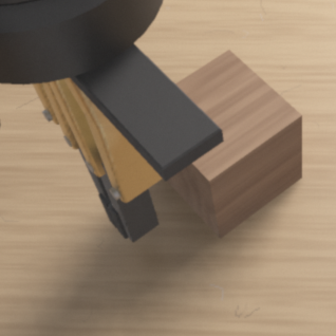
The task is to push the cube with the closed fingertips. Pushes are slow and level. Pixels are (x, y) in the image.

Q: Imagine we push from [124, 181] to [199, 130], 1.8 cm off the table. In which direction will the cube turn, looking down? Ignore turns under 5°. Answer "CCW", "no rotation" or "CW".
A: CW
